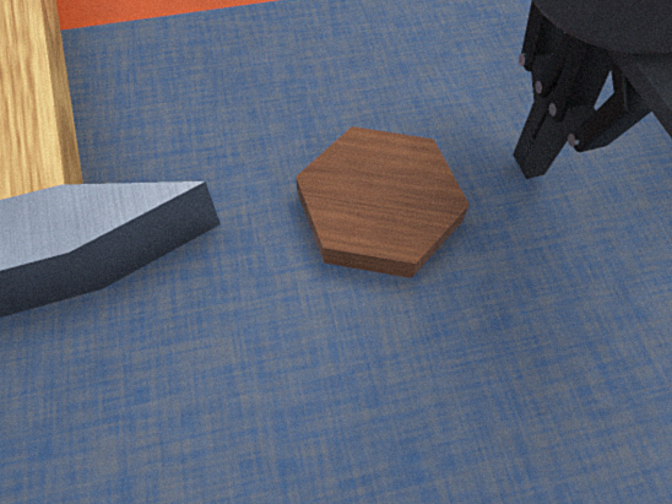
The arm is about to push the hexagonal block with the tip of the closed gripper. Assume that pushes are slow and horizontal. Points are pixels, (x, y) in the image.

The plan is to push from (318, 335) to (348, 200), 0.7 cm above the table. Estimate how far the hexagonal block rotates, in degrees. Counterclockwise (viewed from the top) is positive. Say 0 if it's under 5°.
-27
